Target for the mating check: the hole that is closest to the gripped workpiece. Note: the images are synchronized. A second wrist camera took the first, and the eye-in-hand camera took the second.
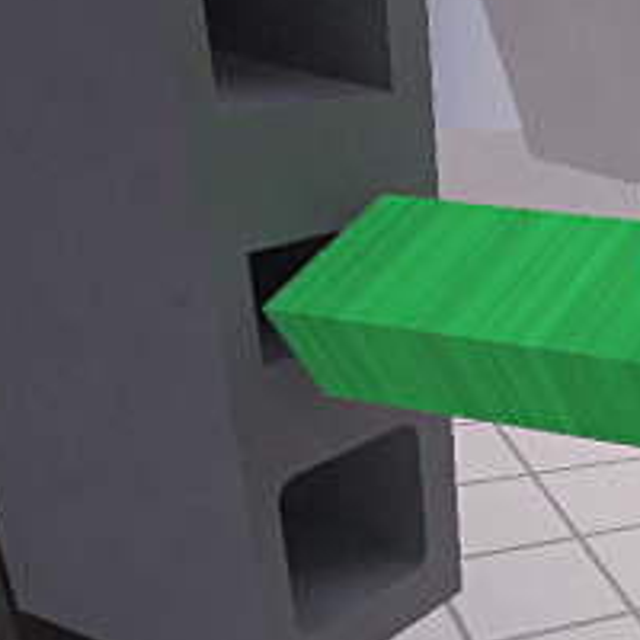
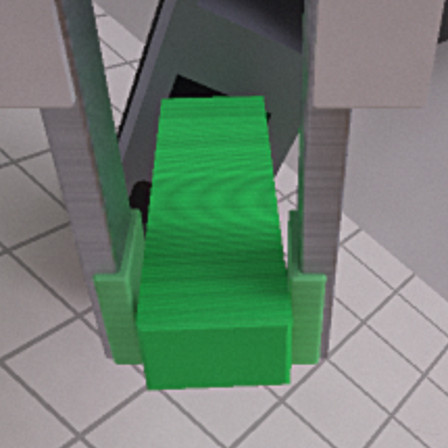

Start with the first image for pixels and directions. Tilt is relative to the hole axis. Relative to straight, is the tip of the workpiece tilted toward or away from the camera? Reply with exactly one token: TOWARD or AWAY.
AWAY
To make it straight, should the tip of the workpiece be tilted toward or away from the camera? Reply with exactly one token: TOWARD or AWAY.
TOWARD
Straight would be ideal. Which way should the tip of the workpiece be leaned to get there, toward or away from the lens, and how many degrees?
Toward the lens, 3°
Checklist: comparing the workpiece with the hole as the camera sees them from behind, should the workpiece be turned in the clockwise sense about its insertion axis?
Yes
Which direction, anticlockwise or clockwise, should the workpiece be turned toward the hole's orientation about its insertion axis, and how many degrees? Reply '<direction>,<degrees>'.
clockwise,24
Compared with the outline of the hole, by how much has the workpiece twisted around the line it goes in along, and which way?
Anticlockwise, 24°.
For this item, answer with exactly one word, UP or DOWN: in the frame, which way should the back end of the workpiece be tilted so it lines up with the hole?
DOWN
